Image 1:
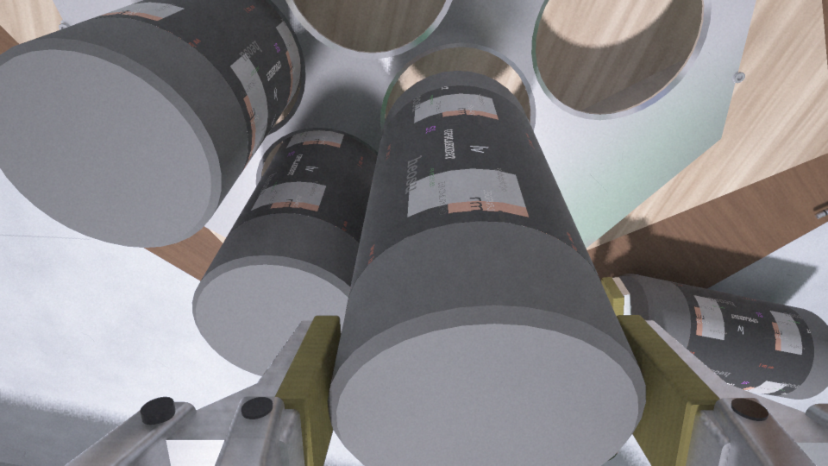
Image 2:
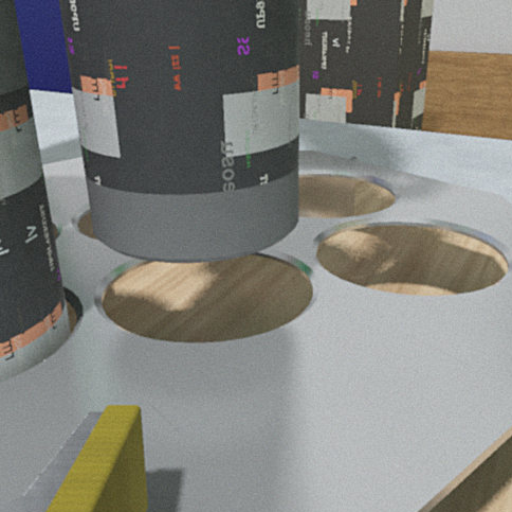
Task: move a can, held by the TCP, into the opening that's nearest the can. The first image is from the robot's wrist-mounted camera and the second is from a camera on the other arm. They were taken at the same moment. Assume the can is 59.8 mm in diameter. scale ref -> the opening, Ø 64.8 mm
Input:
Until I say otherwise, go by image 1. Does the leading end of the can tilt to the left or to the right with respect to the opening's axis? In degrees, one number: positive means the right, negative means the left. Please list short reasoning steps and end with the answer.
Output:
Leading end at [455, 143]
50 mm back along its center line: [461, 209]
If it were straight, that would be at [462, 209]
The difference has a component of 1.1 px to the left
At about 3.12 px/mm, that's 1.1 / 3.12 = 0.4 mm
Its rear end leans asin(0.4 / 50) = 0° that way
=> 0
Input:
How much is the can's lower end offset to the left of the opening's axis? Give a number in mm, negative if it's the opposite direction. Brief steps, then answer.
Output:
Leading end at [455, 143], opening at [457, 123]
Gap along the axis ≈ 19.7 mm
Pushed straight in, it lands at [452, 124]
Its miss has a component of 4.9 px to the left
Scale that way ≈ 2.27 px/mm
Offset = 4.9 / 2.27 = 2.2 mm
=> 2.2
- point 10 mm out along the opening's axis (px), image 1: [458, 133]
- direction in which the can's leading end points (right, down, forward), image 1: [0.02, -0.57, 0.82]
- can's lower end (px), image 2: [197, 224]
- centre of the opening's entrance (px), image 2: [208, 285]
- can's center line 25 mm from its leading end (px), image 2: [191, 140]
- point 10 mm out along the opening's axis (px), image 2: [206, 255]
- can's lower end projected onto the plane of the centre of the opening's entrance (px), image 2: [201, 284]
